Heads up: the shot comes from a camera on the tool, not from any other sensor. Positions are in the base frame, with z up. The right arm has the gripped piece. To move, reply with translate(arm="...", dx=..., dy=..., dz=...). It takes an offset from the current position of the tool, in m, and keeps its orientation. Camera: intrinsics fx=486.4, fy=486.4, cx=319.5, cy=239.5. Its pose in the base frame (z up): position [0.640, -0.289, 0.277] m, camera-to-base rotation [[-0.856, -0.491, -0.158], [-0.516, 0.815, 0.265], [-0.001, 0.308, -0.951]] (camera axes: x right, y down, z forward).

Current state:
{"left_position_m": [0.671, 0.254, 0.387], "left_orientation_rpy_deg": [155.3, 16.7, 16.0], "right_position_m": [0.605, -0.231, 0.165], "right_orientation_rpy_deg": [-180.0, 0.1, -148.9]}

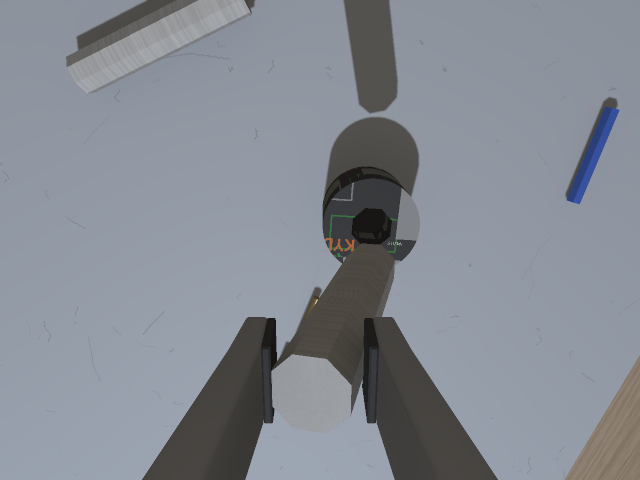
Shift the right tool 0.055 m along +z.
translate(arm="right", dx=0.000, dy=0.000, dz=0.055)
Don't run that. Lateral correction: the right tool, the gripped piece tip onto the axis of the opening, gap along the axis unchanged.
translate(arm="right", dx=-0.004, dy=-0.004, dz=0.000)
